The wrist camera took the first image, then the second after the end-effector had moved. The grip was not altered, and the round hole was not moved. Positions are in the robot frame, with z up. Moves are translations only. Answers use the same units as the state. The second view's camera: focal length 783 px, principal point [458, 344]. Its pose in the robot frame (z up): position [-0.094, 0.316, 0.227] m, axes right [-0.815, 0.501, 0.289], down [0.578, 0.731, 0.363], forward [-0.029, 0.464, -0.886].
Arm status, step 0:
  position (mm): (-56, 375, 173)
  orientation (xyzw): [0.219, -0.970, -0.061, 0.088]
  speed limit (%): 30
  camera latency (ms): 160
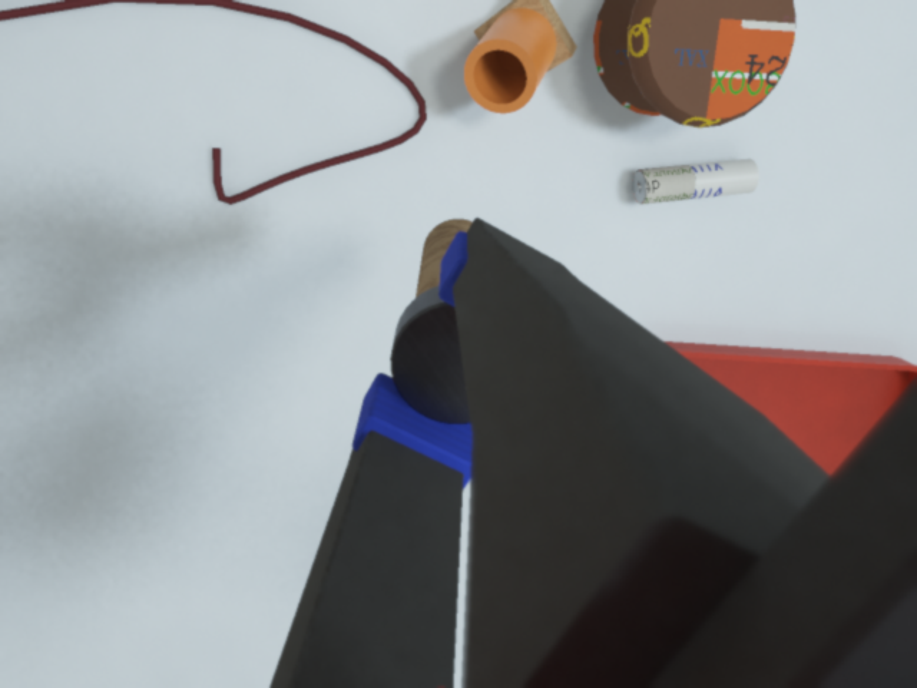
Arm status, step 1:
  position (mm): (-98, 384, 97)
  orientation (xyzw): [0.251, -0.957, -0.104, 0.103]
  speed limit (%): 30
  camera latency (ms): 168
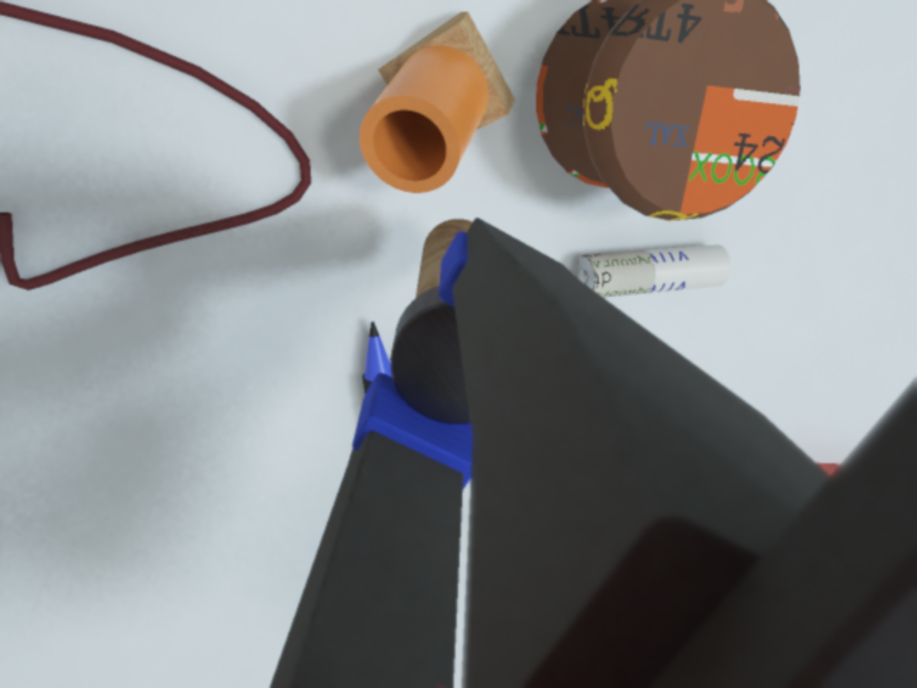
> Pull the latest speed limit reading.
30%
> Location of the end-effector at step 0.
(-56, 375, 173)
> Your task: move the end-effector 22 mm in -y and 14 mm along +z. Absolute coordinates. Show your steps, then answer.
Now at (-98, 384, 97)
Move by (0, -22, 14)
x: -98 + 0 = -98
y: 384 - 22 = 362
z: 97 + 14 = 111
Answer: (-98, 362, 111)
